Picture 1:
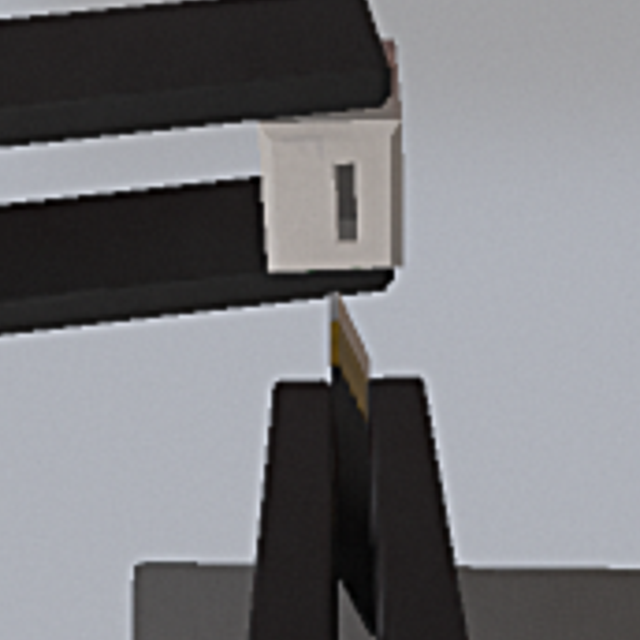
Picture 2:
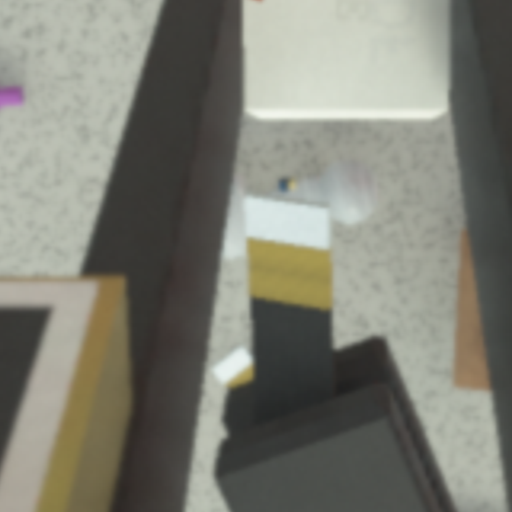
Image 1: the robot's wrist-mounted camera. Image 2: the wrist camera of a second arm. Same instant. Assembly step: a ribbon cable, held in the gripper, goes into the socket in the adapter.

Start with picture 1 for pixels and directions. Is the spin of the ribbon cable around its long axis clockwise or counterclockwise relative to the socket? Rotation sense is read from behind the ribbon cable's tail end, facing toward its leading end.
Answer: Counterclockwise
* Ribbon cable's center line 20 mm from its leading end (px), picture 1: [352, 482]
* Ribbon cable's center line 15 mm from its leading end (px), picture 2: [292, 349]
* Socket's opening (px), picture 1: [347, 205]
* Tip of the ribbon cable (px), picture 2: [287, 200]
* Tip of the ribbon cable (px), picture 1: [349, 326]
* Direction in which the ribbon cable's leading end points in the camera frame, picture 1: [0.02, -0.57, 0.82]
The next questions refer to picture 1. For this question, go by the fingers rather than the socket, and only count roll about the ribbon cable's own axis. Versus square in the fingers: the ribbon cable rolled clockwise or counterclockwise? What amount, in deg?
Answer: 19° counterclockwise
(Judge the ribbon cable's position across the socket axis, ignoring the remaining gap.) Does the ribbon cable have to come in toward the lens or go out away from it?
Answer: in
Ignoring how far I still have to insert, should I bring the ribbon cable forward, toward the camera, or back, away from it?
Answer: I should bring it forward.
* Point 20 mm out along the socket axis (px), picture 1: [352, 343]
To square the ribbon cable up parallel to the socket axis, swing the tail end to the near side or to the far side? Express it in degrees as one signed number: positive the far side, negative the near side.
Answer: 2
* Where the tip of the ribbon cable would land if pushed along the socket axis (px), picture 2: [286, 86]
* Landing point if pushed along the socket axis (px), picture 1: [347, 251]
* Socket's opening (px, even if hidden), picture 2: [346, 85]
